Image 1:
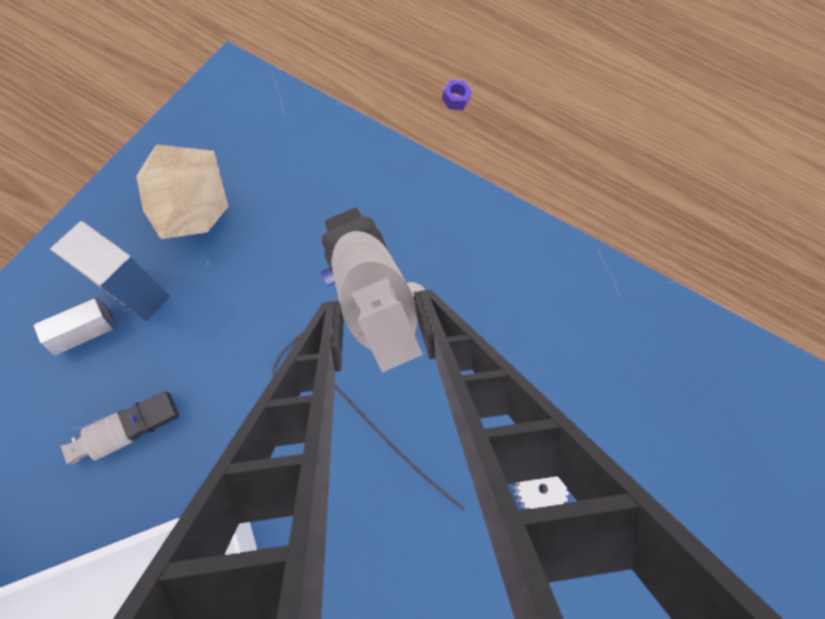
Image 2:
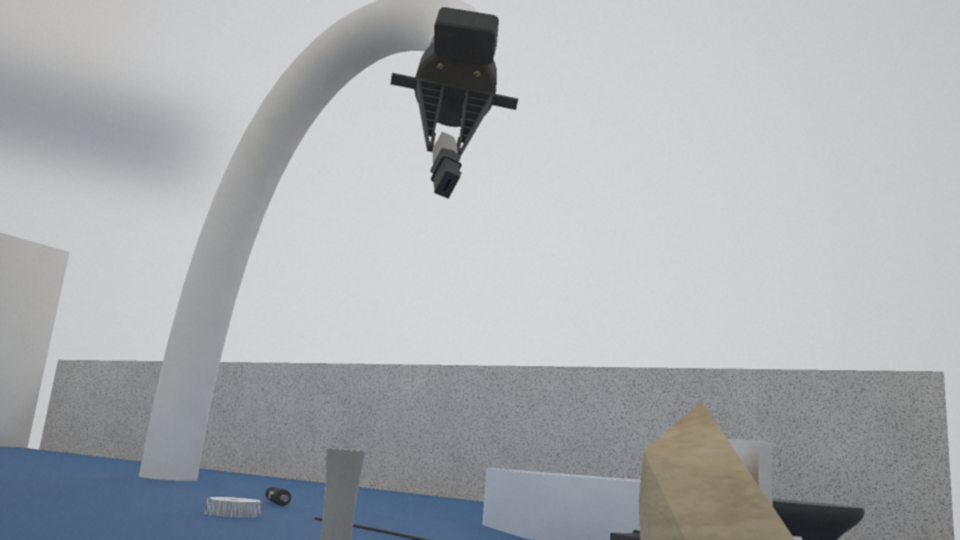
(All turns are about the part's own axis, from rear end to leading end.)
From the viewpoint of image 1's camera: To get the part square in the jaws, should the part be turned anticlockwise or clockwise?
Clockwise
